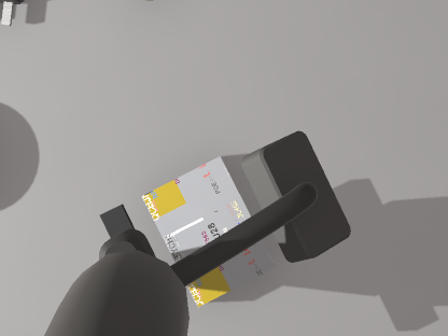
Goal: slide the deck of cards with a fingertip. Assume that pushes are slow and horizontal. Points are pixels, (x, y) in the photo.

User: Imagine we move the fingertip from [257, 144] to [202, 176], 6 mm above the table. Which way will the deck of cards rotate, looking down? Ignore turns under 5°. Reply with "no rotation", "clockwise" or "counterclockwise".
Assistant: counterclockwise
